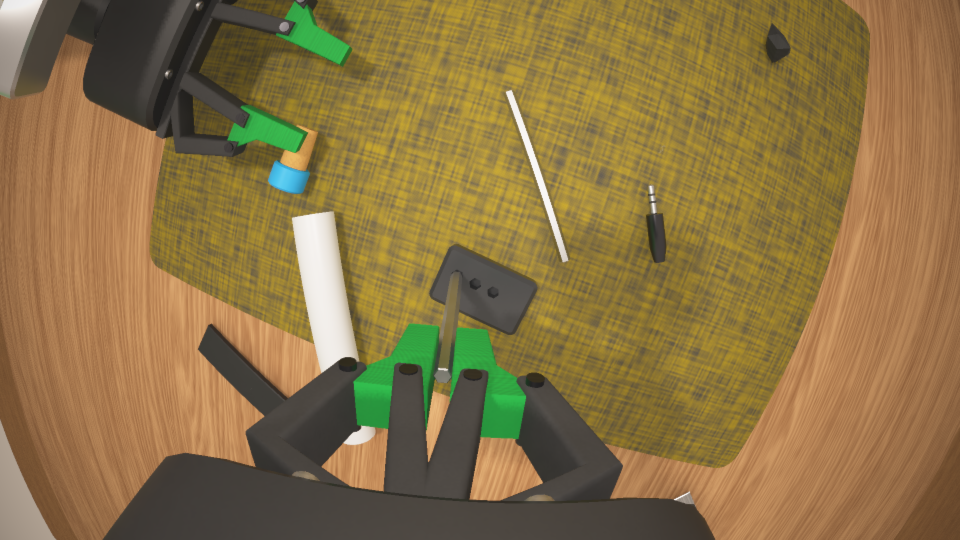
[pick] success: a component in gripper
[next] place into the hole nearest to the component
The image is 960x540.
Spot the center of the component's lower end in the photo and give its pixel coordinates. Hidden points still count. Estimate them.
[456, 276]
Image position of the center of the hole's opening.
[457, 275]
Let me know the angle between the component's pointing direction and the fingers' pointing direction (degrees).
0°
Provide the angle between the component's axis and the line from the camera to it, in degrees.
19°
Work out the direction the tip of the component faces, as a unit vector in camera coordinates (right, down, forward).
[-0.01, -0.31, 0.95]
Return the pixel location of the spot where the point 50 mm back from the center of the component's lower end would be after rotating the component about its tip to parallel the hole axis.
[434, 305]
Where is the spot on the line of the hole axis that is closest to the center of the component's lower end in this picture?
[456, 276]
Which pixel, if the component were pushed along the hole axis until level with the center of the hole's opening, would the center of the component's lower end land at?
[457, 275]
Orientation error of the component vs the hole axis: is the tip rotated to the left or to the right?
left
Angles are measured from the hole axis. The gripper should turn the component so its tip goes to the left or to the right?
So the tip goes to the right.
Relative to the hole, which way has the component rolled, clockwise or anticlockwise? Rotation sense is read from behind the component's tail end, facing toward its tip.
anticlockwise
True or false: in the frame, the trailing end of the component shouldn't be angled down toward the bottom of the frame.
True
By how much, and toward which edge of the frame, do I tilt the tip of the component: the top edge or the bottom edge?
7° toward the bottom edge
